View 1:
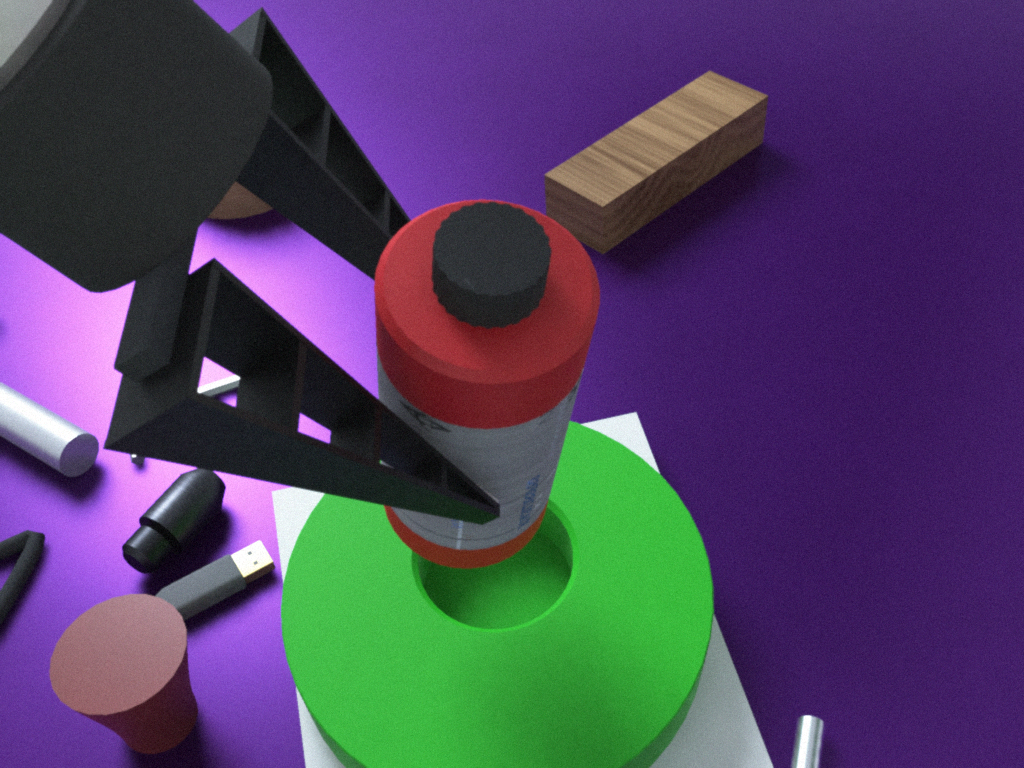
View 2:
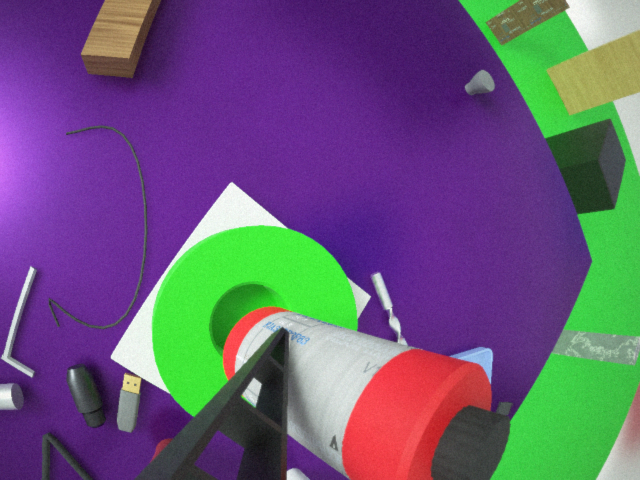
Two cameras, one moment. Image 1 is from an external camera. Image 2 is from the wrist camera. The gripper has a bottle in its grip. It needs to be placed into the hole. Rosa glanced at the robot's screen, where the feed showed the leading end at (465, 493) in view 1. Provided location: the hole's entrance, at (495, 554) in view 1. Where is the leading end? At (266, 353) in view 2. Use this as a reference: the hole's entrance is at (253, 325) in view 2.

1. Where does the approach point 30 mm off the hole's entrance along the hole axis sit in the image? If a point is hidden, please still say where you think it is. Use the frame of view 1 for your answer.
(490, 507)
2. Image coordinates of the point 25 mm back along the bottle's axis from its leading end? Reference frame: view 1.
(469, 455)
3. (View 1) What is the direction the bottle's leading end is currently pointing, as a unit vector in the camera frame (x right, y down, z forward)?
[-0.08, 0.51, 0.85]
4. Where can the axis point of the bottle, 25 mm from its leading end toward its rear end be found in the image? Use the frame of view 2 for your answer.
(293, 368)
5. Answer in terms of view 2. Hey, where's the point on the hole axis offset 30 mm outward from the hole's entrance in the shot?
(270, 338)
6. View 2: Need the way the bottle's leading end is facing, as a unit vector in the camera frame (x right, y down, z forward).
[-0.61, -0.01, 0.79]
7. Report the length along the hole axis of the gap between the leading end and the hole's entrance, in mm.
38.8
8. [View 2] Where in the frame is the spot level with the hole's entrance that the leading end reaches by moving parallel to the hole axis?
(245, 334)
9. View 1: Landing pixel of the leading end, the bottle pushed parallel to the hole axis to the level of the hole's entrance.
(473, 555)
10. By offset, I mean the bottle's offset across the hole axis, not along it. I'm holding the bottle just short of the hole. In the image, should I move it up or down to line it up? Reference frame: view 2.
up
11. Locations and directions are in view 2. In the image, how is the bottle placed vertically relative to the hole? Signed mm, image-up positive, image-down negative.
-5.0 mm
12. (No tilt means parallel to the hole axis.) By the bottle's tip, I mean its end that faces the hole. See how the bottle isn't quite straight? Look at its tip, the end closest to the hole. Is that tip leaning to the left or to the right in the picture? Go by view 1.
Left
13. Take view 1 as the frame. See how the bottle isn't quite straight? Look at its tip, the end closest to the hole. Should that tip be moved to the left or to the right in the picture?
Right
